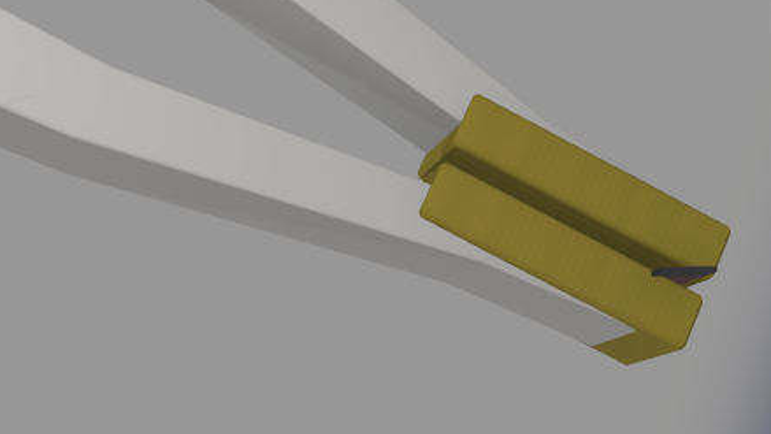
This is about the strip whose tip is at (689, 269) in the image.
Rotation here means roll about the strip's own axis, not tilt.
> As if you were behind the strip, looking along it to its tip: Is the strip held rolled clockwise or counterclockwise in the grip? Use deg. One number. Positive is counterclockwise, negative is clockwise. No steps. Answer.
-28.3
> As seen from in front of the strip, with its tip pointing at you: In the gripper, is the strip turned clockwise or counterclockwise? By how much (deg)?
counterclockwise, 28.3°
